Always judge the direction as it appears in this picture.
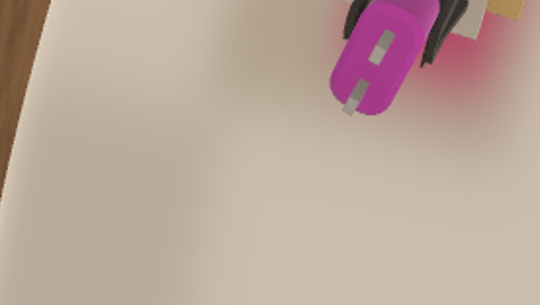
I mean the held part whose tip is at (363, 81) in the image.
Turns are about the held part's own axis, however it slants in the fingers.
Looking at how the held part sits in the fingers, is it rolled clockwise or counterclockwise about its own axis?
Clockwise
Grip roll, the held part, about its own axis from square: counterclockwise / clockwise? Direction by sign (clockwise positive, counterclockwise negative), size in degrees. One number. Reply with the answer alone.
13
